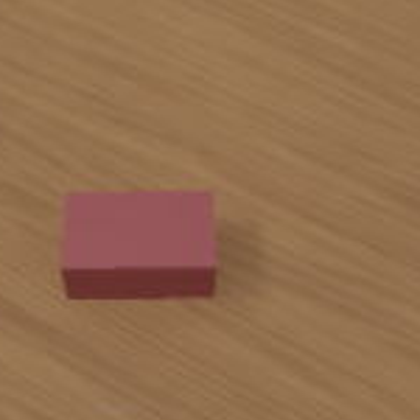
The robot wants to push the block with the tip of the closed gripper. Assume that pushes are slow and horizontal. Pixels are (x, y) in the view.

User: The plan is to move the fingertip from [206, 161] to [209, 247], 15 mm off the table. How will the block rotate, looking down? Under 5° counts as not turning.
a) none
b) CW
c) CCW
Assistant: b
